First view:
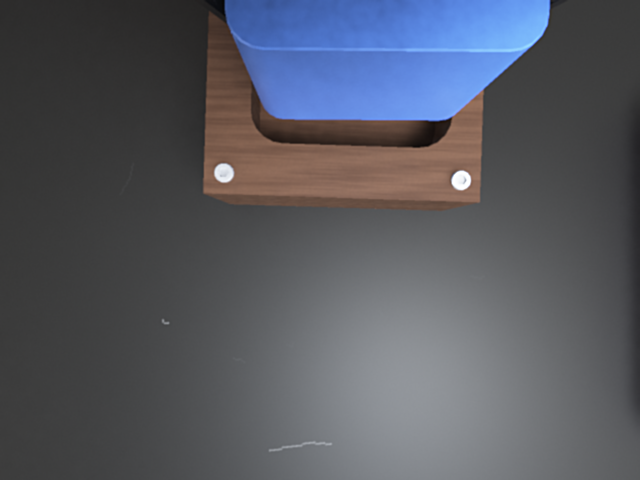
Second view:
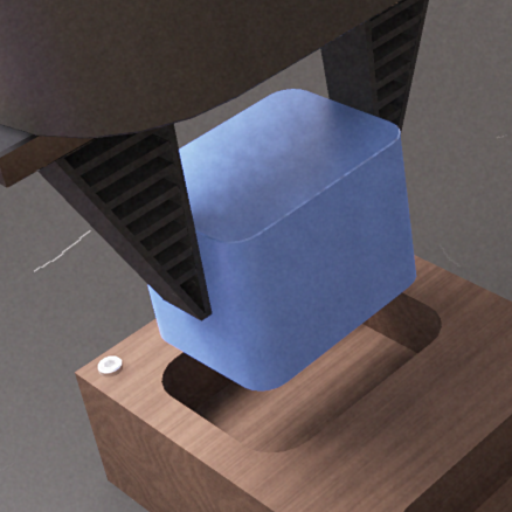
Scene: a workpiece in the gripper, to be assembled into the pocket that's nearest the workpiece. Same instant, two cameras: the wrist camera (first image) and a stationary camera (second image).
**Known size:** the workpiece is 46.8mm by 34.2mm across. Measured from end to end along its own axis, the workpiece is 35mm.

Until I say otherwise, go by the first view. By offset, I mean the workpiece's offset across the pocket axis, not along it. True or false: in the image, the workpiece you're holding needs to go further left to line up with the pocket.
True

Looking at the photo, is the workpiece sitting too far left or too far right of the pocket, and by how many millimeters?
Too far right, 1.0 mm

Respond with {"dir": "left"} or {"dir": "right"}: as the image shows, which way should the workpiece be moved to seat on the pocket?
{"dir": "left"}
